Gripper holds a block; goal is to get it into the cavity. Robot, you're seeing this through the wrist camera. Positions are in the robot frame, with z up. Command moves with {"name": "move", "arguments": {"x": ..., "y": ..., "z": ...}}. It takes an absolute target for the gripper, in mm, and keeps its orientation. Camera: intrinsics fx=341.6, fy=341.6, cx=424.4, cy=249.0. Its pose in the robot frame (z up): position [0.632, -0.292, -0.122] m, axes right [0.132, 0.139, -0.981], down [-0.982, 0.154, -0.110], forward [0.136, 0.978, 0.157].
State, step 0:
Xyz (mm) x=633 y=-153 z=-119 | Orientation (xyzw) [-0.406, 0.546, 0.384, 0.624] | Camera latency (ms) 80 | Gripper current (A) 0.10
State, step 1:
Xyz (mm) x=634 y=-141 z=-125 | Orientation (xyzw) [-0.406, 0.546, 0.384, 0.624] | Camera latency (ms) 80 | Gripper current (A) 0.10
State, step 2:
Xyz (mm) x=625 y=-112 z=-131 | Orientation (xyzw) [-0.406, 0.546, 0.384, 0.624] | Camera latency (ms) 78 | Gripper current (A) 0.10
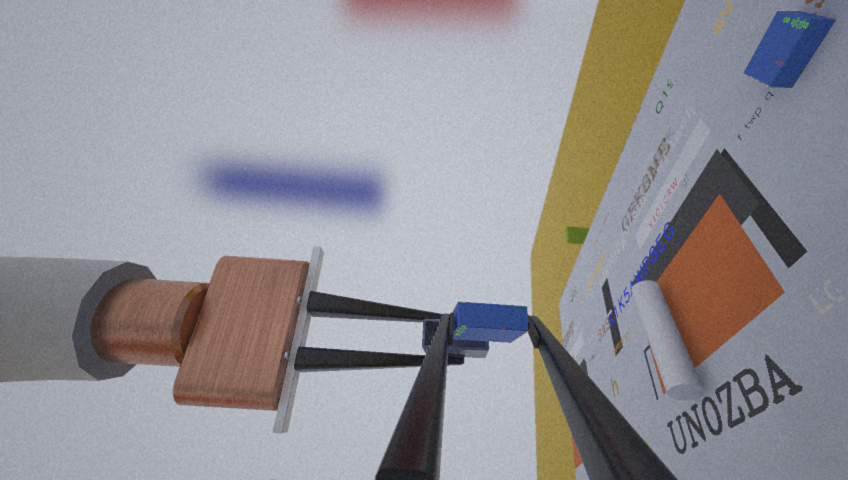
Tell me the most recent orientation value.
[-0.406, 0.546, 0.384, 0.624]
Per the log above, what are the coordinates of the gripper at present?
x=625 y=-112 z=-131
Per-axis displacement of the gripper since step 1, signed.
x=-9 y=29 z=-6
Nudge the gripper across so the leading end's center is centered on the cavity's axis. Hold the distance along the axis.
{"name": "move", "arguments": {"x": 624, "y": -112, "z": -117}}
